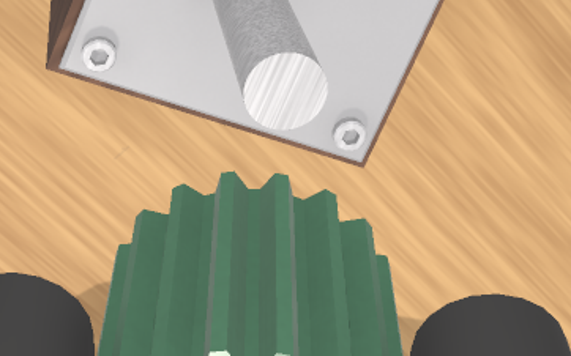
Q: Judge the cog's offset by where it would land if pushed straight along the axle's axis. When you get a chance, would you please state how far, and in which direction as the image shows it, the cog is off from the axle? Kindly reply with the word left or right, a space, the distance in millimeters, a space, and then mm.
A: left 10.1 mm
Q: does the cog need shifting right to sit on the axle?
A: yes
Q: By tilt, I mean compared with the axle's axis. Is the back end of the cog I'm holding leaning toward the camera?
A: No.
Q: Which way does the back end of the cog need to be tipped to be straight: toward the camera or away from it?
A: The back end needs to be tipped toward the camera.
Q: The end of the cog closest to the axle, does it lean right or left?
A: It leans right.
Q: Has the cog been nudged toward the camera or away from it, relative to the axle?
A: Toward it
